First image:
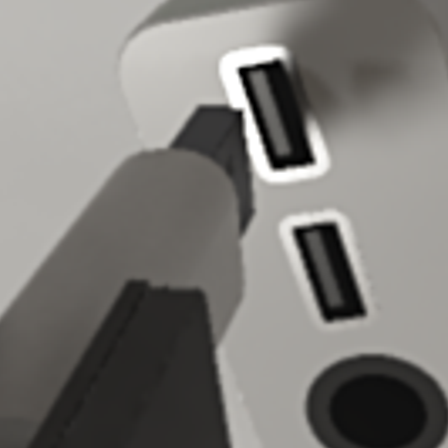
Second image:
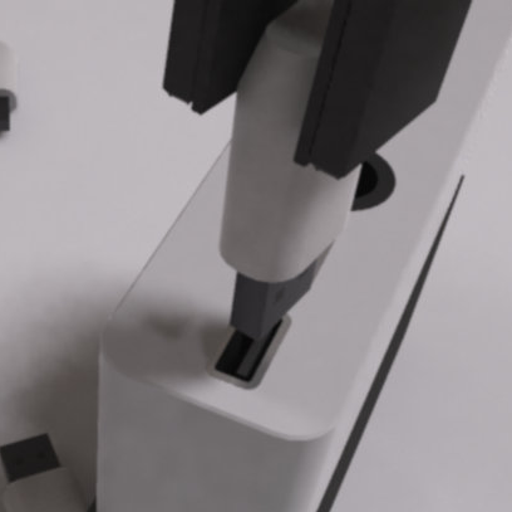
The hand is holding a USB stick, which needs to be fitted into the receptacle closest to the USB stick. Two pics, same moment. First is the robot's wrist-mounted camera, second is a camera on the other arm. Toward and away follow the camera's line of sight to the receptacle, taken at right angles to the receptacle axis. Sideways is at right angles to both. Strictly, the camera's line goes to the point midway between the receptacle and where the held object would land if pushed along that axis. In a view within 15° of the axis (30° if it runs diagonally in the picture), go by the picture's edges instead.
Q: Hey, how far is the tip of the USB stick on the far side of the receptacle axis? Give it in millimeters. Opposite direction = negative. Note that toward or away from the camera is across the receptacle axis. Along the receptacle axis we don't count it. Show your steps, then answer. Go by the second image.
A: The second image: tip at (270, 307), receptacle at (249, 343)
The first image: tip at (227, 159), receptacle at (276, 116)
Let g be the gap along the axis, d the offset away from the second image's camera, and s the offset to the right in the second image
s ≈ 1.7 mm
In the second image it looks 5.0 mm out along the axis: 0.66 g + 0.75 d - 0.01 s = 5.0
In the first image it looks -1.6 mm across the axis (right is positive): 0.85 d - 0.53 s = -1.6
Solving: g = 8.5 mm, d = -0.8 mm
So: -0.8

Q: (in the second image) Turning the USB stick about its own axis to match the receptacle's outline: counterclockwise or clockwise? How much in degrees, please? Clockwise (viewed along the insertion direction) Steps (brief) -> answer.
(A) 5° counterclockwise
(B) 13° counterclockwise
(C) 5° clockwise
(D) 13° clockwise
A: Across its tip, its midline runs from (255, 298) to (285, 315)
Matched to the receptacle, that would run from (253, 301) to (287, 312)
So it's rolled about 13° clockwise
So: B

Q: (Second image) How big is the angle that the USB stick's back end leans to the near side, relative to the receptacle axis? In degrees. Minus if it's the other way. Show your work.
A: If it were straight, the USB stick would be seen about 44° from end-on
It's seen about 44° from end-on
Its back end leans 44 - 44 = 0°
So: 0

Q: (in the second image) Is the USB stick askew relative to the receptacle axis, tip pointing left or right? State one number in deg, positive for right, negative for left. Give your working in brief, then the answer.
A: Tip at (270, 307)
30 mm back along its center line: (306, 105)
If it were straight, that would be at (312, 109)
The difference has a component of 6.2 px left
At about 9.81 px/mm, that's 6.2 / 9.81 = 0.6 mm
Its back end leans asin(0.6 / 30) = 1° that way, so its tip points right
So: +1
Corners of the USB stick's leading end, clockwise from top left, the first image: (197, 103), (246, 104), (256, 214), (209, 213)
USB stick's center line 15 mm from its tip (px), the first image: (167, 256)
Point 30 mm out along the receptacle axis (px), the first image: (153, 307)
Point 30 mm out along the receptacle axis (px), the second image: (284, 166)
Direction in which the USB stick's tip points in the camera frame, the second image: [0.01, 0.64, 0.77]
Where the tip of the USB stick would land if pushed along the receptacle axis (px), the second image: (261, 350)
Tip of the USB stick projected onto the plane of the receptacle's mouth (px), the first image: (257, 115)
